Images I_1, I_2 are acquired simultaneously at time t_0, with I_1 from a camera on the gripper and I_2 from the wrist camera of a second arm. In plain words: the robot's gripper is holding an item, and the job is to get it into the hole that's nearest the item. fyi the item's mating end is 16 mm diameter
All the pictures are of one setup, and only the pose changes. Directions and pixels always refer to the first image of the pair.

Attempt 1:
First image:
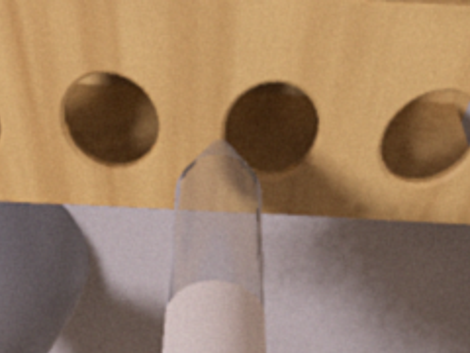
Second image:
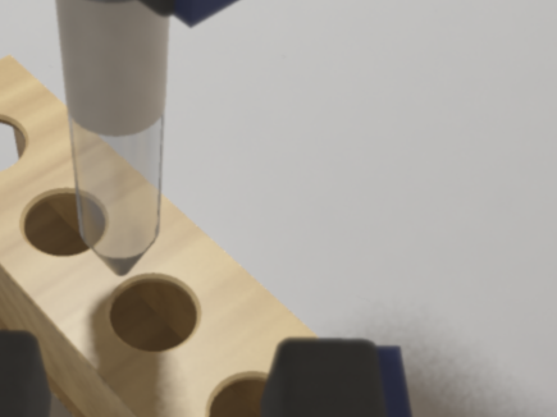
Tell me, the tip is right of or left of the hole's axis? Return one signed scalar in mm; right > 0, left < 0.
-10.5
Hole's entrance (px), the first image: [271, 134]
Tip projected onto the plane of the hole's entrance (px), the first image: [219, 134]
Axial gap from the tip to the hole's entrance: 5.0 mm

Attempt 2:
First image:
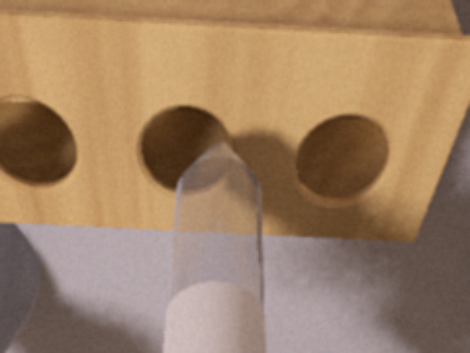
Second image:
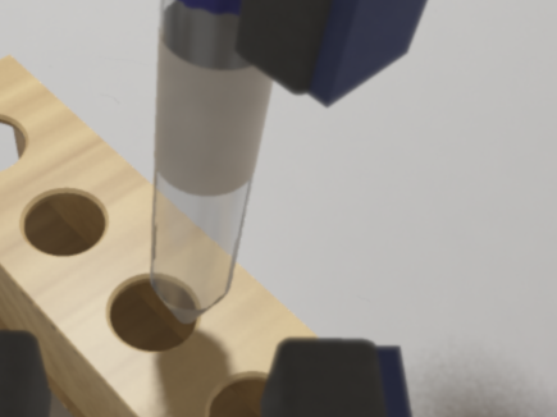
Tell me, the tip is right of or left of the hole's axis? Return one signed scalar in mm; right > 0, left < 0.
+6.7
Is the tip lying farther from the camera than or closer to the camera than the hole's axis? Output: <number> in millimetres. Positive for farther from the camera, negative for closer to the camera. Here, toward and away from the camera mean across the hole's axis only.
-3.4
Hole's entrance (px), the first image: [186, 155]
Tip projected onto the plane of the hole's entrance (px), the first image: [220, 142]
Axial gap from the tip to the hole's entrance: 3.3 mm
